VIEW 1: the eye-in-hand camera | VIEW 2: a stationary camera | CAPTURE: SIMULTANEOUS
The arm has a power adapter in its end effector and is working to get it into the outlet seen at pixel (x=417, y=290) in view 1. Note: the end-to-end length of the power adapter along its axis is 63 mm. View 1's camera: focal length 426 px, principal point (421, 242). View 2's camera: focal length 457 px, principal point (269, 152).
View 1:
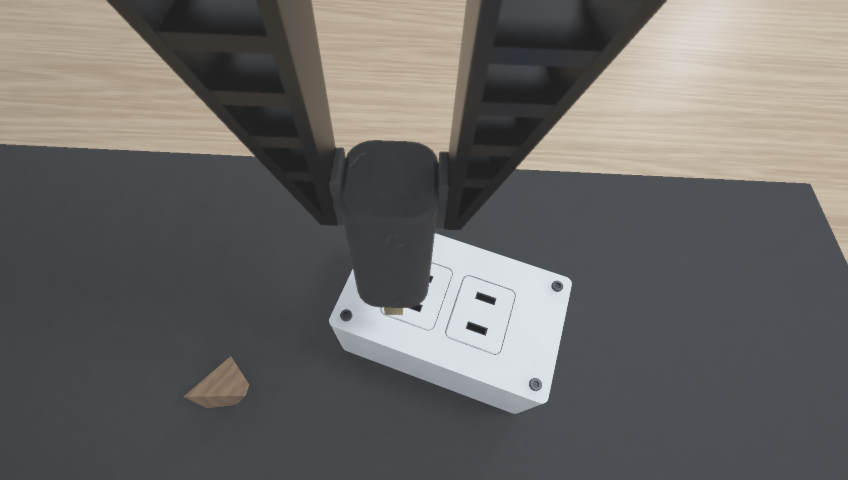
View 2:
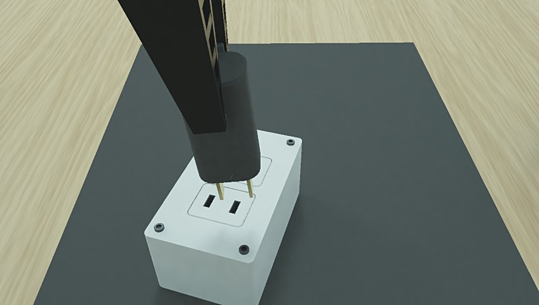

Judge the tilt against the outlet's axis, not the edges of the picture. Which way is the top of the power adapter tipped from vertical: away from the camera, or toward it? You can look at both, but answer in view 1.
away
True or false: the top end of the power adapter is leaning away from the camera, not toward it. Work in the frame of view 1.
True
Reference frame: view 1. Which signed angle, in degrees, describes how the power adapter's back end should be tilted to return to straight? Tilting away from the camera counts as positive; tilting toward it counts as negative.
-5.5°
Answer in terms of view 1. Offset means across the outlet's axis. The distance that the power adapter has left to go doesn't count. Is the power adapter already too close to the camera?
Yes
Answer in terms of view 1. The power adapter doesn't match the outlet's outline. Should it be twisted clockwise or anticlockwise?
clockwise
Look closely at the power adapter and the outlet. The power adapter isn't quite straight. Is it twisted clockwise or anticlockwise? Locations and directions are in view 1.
anticlockwise
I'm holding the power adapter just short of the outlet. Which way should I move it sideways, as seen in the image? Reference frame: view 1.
Right.
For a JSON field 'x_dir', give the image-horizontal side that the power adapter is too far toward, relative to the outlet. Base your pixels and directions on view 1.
left
